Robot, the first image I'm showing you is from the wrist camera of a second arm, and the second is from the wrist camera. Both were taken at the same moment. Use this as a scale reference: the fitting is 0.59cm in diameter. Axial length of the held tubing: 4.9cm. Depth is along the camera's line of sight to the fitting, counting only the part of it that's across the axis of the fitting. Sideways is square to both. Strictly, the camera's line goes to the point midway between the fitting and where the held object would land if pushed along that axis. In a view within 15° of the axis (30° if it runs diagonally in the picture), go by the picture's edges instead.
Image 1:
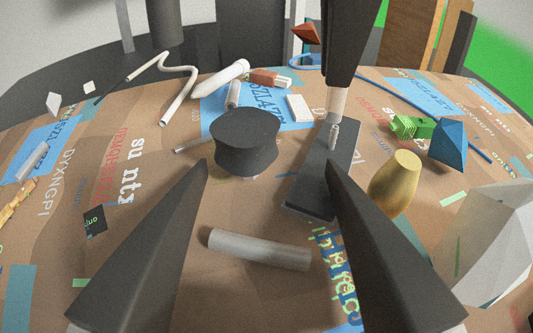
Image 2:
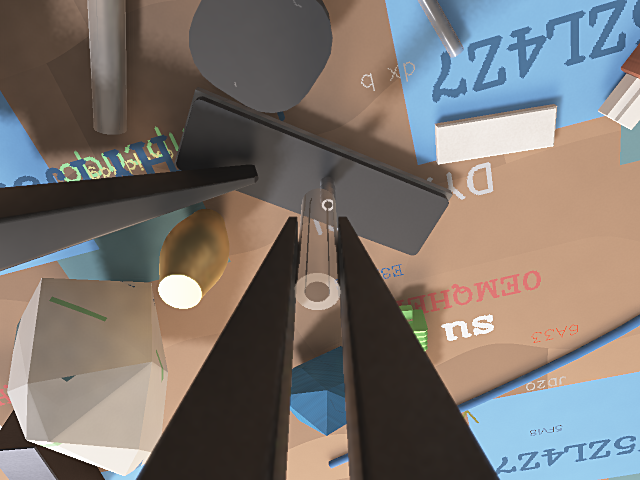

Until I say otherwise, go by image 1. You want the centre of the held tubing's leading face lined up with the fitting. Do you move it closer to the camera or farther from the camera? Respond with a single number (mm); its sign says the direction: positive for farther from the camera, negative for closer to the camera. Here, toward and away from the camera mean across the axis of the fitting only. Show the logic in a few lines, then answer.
Image 1: leading end at (332, 119), fitting at (335, 126)
Image 2: leading end at (318, 203), fitting at (328, 205)
Let g be the gap along the axis, d the offset away from image 1's camera, and s the offset to the right in image 1
s ≈ -3.3 mm
In image 1 it looks 4.0 mm out along the axis: 0.84 g + 0.55 d + 0.01 s = 4.0
In image 2 it looks -3.1 mm across the axis (right is positive): 0.94 d - 0.35 s = -3.1
Solving: g = 7.8 mm, d = -4.5 mm
Answer: 4.5

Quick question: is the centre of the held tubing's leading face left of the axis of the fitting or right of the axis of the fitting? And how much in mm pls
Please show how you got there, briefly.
Leading end at (332, 119), fitting at (335, 126)
Gap along the axis ≈ 7.7 mm
Pushed straight on, it lands at (329, 129)
Its miss has a component of 5.1 px left
Scale that way ≈ 1.54 px/mm
Offset = 5.1 / 1.54 = 3.3 mm
Answer: left, 3.3 mm
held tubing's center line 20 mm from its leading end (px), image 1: (337, 90)
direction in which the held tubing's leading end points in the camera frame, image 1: [0.00, 0.70, 0.71]
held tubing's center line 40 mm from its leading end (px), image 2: (317, 270)
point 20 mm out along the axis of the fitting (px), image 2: (329, 233)
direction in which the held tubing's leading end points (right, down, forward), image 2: [0.01, -0.50, 0.87]
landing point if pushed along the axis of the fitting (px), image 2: (318, 193)
